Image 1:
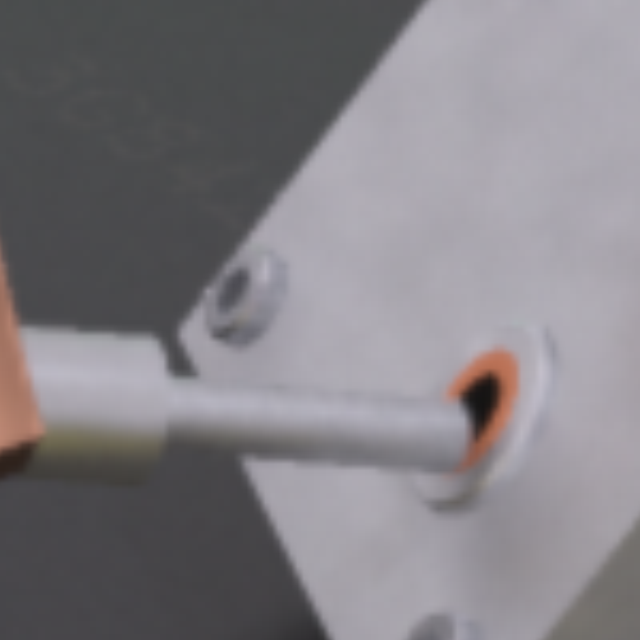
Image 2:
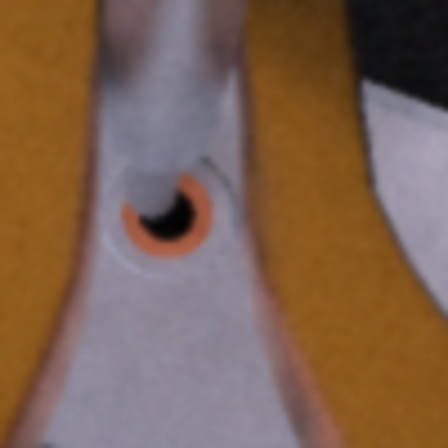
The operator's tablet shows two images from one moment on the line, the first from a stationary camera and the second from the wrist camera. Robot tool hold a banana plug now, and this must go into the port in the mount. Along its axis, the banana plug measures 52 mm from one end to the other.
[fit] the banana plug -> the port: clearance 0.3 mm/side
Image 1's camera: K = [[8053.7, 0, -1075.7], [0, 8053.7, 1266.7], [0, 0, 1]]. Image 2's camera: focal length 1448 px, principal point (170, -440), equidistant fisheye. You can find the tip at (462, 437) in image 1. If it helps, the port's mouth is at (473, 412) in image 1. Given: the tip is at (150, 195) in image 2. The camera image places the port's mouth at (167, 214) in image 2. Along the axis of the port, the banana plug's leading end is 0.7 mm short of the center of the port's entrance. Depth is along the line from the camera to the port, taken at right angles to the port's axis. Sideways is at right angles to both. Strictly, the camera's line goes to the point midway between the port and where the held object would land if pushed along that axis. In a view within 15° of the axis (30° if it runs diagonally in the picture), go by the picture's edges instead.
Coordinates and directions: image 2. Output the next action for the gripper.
Swing the banana plug's tail end 7° left and 21° down in the image, pivoting on its tip. Move the banana plug 1 mm right and 2 mm down in the image. Then slide it straight in.
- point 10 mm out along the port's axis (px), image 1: (327, 333)
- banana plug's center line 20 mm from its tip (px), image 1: (106, 409)
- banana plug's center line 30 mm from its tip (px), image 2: (168, 54)
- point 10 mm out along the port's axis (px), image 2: (156, 225)
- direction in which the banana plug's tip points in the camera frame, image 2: [-0.05, 0.67, 0.74]
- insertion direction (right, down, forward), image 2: [0.08, 0.36, 0.93]
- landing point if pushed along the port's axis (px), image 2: (150, 194)
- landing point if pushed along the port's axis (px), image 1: (472, 442)
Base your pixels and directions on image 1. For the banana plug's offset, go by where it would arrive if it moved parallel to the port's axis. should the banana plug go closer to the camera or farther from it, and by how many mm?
farther from the camera, 1 mm
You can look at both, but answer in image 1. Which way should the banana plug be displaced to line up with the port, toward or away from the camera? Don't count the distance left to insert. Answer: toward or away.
away
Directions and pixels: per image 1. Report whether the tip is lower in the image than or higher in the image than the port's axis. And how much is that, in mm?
lower, 1 mm
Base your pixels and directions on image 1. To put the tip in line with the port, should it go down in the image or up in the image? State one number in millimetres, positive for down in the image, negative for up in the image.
-1
